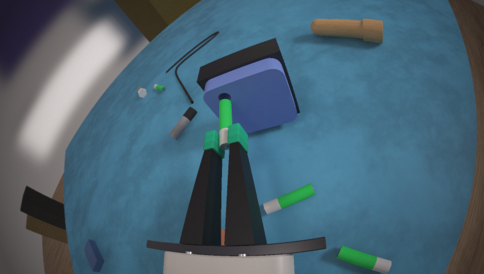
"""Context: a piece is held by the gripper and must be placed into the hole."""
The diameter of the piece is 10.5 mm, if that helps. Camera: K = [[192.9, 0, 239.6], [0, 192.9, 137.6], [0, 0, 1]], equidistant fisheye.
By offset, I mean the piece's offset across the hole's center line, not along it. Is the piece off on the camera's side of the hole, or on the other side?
the other side
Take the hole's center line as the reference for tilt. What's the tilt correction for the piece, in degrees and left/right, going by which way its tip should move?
3° right
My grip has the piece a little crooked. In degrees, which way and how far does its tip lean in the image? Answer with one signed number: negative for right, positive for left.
3°
